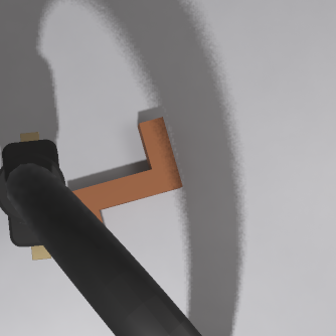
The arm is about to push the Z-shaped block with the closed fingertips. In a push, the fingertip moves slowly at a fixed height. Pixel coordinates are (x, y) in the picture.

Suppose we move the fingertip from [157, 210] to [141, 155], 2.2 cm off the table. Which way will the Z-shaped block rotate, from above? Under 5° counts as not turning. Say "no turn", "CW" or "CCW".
CCW
